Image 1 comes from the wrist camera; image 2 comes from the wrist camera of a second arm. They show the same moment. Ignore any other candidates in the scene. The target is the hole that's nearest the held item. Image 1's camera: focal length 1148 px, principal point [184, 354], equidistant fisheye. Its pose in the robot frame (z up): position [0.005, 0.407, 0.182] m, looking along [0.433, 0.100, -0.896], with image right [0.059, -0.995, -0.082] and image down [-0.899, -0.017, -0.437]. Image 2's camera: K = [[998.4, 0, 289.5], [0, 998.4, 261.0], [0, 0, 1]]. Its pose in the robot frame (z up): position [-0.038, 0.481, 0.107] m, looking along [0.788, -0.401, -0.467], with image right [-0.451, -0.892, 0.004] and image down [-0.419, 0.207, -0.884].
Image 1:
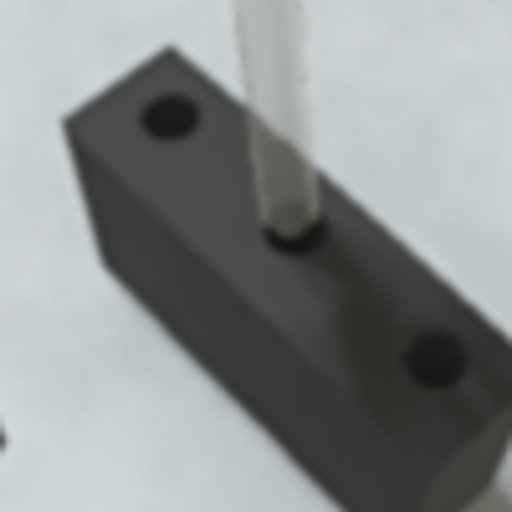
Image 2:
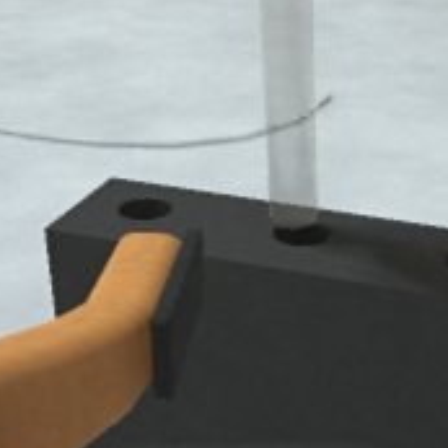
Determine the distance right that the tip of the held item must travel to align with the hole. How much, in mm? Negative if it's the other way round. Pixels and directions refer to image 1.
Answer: 1.1
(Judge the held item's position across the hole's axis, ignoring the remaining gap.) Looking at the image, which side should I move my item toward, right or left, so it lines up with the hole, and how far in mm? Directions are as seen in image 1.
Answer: Right, 1.1 mm
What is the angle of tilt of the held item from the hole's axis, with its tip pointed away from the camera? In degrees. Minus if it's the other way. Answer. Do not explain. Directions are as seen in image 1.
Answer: 0.3
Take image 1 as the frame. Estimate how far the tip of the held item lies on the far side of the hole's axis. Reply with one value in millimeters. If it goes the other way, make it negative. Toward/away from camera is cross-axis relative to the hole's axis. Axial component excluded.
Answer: 1.1
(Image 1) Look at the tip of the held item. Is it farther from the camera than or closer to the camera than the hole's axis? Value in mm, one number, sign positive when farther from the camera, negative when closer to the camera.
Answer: 1.1
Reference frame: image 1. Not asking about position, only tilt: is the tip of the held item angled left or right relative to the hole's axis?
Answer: Right
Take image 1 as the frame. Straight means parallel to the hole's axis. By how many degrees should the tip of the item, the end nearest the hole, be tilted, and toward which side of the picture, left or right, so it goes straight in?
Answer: 2.7° to the left
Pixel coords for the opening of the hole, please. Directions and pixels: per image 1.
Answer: [295, 228]
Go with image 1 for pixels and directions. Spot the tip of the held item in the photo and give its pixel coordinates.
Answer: [289, 214]
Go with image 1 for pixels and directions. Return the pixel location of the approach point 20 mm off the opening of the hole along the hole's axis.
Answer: [295, 153]
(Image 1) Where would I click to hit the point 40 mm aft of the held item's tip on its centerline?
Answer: [272, 44]
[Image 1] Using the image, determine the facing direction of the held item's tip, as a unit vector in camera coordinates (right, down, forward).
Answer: [0.13, 0.43, 0.89]
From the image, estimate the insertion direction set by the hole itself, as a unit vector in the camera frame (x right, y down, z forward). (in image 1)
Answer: [0.08, 0.44, 0.90]
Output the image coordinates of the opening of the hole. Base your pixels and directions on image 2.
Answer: [301, 232]
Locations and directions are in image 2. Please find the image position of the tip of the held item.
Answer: [293, 218]
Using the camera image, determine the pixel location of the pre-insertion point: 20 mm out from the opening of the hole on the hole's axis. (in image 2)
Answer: [303, 124]
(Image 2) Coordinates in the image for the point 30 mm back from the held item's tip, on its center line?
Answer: [287, 51]
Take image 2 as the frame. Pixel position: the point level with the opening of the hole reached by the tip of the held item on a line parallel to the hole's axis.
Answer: [293, 231]
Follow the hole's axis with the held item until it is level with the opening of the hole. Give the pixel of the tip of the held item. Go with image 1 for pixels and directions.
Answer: [289, 222]
